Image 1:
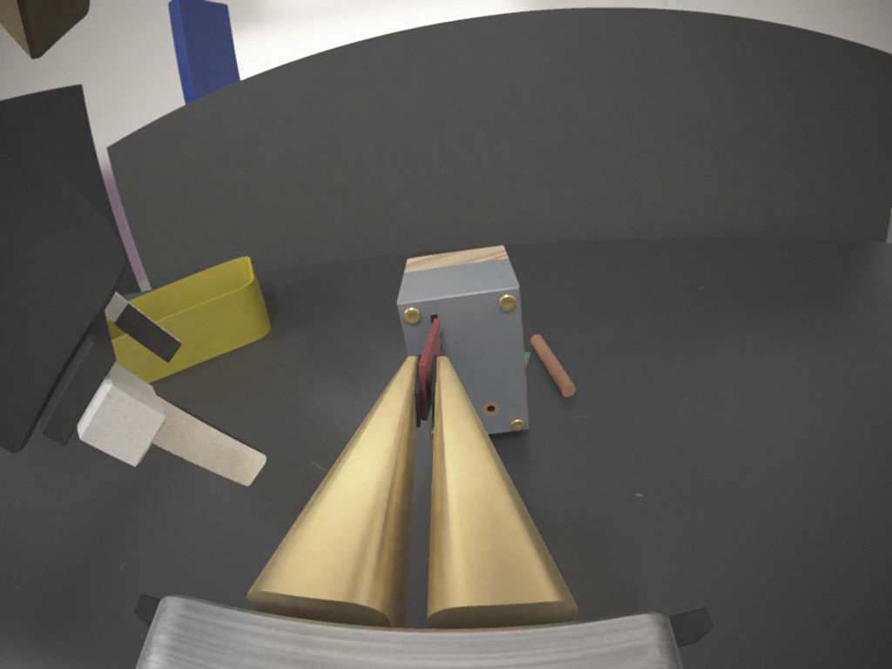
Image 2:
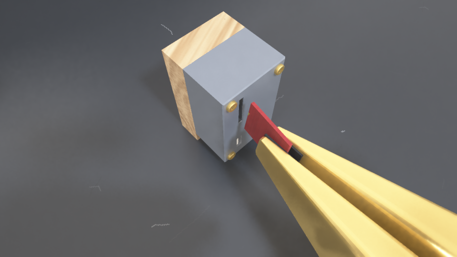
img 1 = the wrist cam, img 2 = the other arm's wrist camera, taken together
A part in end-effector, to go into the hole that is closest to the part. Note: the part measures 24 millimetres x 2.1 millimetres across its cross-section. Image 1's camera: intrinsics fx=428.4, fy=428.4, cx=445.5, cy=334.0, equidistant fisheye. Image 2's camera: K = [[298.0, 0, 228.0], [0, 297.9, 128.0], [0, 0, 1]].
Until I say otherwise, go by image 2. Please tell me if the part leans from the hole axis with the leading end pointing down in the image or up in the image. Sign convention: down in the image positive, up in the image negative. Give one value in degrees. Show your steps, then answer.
Leading end at (248, 115)
10 mm back along its center line: (259, 127)
If it were straight, that would be at (261, 126)
The difference has a component of 2.1 px down in the image
At about 1.78 px/mm, that's 2.1 / 1.78 = 1.2 mm
Its tail end leans asin(1.2 / 10) = 7° that way, so its leading end points up in the image
Answer: -7
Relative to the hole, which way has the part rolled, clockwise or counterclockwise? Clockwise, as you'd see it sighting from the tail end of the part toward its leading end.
Clockwise
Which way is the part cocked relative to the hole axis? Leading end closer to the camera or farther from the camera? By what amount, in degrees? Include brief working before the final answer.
Leading end at (248, 115)
10 mm back along its center line: (259, 127)
If it were straight, that would be at (261, 126)
The difference has a component of 0.3 px closer to the camera
At about 0.53 px/mm, that's 0.3 / 0.53 = 0.6 mm
Its tail end leans asin(0.6 / 10) = 3° that way, so its leading end points farther from the camera
Answer: 3 deg farther
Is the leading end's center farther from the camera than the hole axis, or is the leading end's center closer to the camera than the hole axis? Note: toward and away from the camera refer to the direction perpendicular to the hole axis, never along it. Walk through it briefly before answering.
Image 2: leading end at (248, 115), hole at (240, 111)
Image 1: leading end at (437, 344), hole at (438, 341)
Let g be the gap along the axis, d the offset away from image 2's camera, and s the offset downward in image 2
s ≈ -1.1 mm
In image 2 it looks 5.0 mm out along the axis: 0.93 g + 0.37 d = 5.0
In image 1 it looks -0.3 mm across the axis (right is positive): 0.59 d - 0.81 s = -0.3
Solving: g = 6.2 mm, d = -2.0 mm
Answer: Closer
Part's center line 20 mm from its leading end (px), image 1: (429, 373)
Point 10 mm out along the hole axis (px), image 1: (438, 354)
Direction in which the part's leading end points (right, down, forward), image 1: [0.14, -0.50, 0.86]
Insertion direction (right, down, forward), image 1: [0.00, -0.49, 0.87]
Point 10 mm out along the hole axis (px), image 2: (252, 121)
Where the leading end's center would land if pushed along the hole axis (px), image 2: (241, 108)
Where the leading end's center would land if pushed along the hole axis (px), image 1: (438, 337)
